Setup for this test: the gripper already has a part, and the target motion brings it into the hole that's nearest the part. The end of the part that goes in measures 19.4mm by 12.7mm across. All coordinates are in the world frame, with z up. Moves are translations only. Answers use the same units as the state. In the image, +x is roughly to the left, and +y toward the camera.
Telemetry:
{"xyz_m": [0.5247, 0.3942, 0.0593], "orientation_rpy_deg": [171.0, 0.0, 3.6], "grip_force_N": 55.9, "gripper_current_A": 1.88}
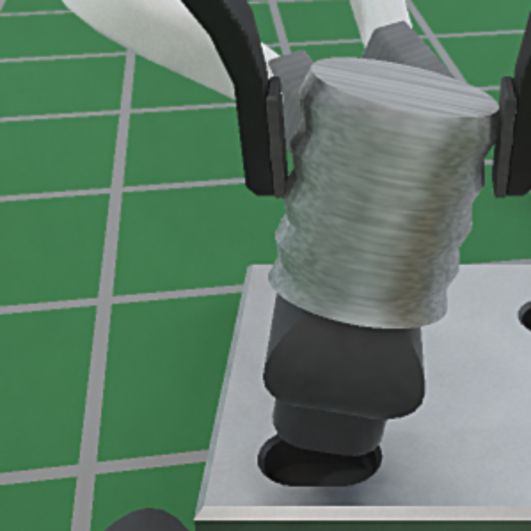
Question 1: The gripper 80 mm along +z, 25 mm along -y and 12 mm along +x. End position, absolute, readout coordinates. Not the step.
[0.5367, 0.3692, 0.1393]

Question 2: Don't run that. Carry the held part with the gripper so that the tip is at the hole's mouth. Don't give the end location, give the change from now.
[0.0011, 0.0021, -0.0044]
